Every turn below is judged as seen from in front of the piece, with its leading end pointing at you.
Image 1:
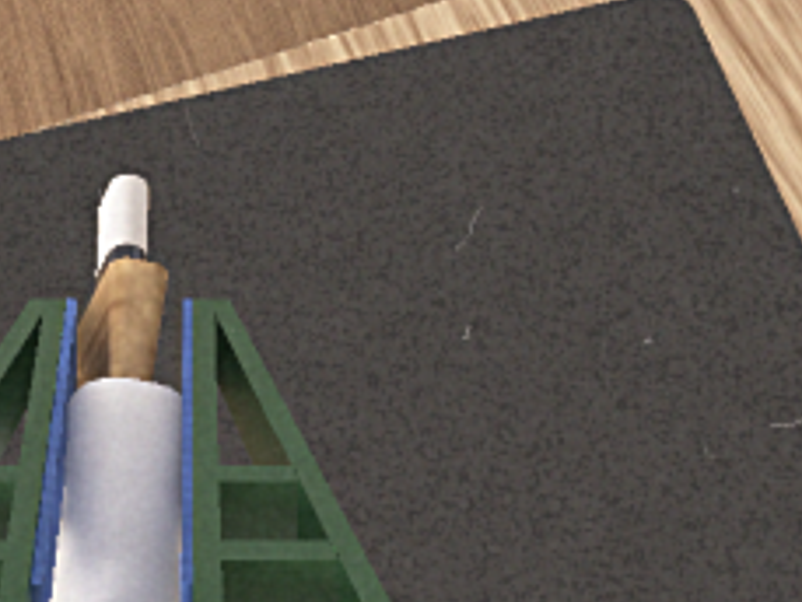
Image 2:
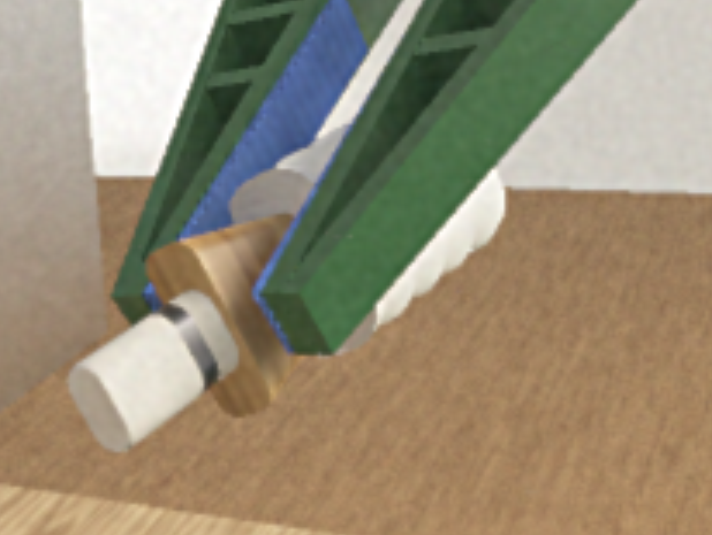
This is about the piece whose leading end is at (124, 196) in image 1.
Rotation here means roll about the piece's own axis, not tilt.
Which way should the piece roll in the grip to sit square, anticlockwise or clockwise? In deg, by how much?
Clockwise, 19°
